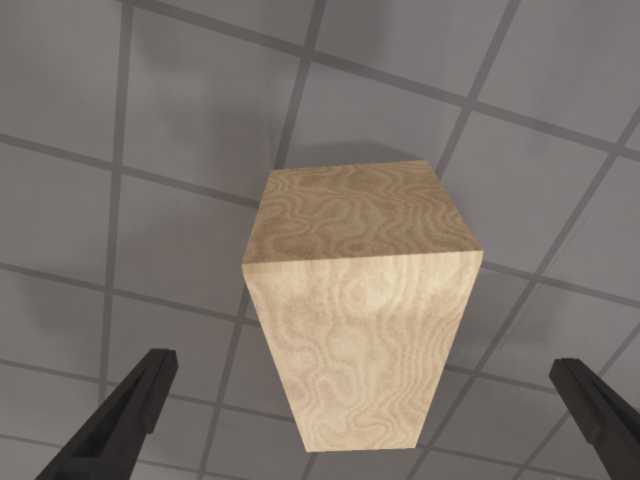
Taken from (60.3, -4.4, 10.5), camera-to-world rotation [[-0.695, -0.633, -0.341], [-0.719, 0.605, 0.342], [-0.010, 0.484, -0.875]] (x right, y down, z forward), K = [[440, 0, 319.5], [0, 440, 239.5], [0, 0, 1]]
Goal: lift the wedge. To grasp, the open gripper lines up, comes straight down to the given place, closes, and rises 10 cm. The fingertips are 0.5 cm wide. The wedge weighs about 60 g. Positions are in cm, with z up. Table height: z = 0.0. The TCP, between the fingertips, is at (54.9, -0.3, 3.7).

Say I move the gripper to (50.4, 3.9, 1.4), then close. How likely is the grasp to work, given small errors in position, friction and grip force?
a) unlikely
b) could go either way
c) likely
a

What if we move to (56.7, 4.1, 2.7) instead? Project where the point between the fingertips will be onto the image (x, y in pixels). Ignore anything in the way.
(180, 384)

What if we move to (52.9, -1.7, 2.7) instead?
(465, 348)

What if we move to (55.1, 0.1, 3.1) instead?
(344, 346)
